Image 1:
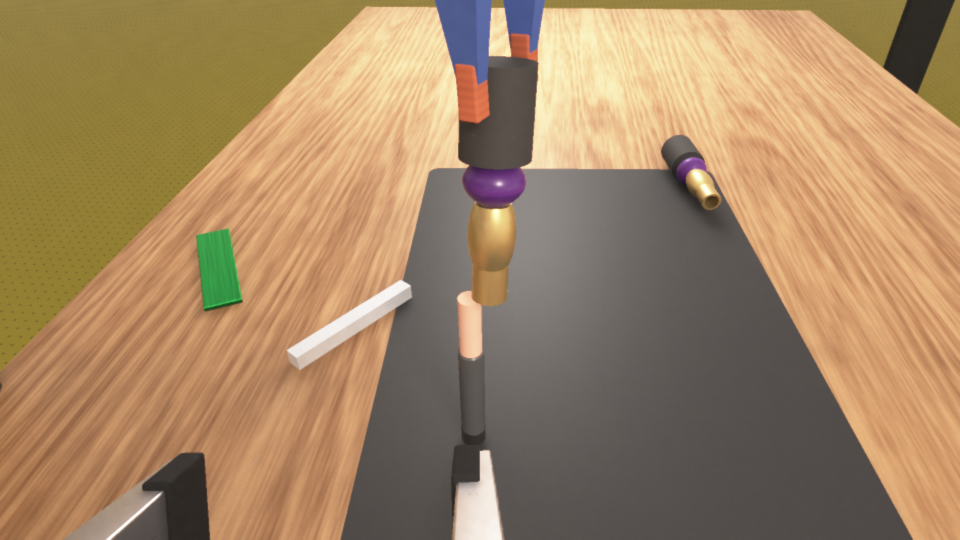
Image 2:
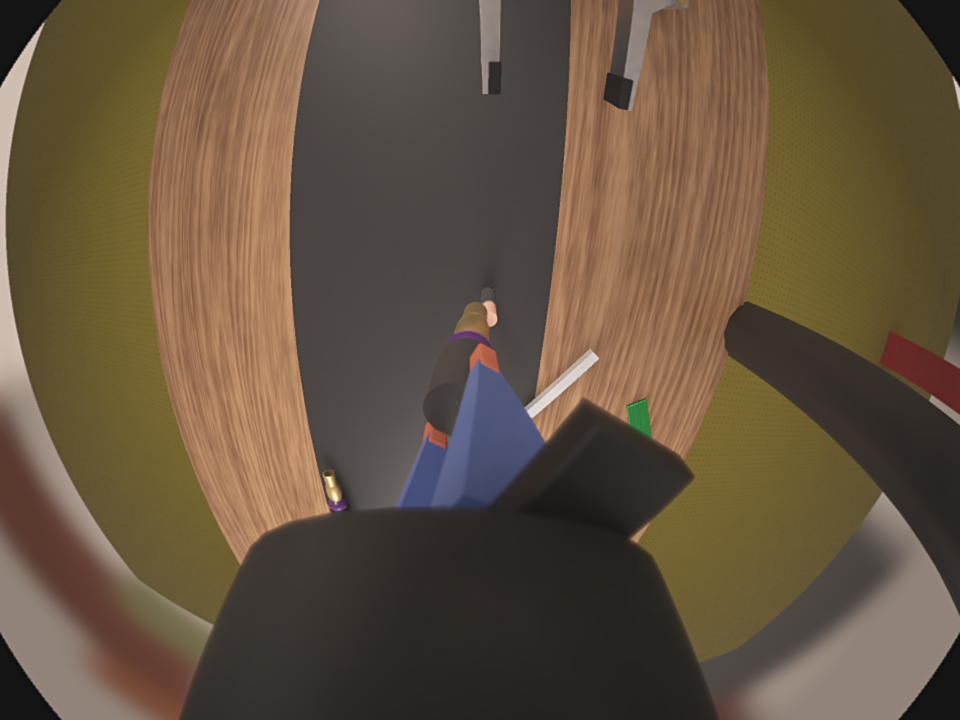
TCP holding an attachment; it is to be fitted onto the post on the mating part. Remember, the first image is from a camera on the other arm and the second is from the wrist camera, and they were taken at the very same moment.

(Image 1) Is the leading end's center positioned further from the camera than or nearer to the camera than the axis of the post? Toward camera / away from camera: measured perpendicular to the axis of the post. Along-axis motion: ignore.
nearer
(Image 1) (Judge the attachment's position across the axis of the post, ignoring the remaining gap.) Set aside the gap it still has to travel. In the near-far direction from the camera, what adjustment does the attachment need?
Move it farther from the camera.
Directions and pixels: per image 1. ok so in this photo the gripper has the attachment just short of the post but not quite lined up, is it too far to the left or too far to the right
too far to the right
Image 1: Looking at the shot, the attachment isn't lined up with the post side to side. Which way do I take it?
Left
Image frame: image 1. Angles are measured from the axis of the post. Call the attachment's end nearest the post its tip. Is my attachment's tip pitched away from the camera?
No.
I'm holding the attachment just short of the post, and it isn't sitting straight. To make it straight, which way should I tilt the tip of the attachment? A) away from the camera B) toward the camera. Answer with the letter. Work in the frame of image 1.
A
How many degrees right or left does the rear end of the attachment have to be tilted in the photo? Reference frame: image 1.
3° left.
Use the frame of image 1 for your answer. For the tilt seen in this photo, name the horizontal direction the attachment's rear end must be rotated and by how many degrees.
Left, 3°
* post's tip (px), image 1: [469, 298]
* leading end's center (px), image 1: [489, 297]
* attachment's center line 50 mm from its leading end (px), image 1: [494, 175]
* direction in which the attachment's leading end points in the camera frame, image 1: [-0.03, 0.89, 0.45]
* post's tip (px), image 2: [489, 319]
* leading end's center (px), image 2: [475, 312]
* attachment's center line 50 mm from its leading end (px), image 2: [468, 356]
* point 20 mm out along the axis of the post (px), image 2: [489, 328]
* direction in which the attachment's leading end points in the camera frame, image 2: [0.06, -0.52, 0.85]
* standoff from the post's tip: 4 mm
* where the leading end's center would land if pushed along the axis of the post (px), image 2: [476, 311]
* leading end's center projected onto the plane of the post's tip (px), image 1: [489, 305]
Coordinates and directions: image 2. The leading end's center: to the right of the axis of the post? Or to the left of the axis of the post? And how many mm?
left, 8 mm
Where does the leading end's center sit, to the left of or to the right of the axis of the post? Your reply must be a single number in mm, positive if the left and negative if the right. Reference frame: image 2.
8
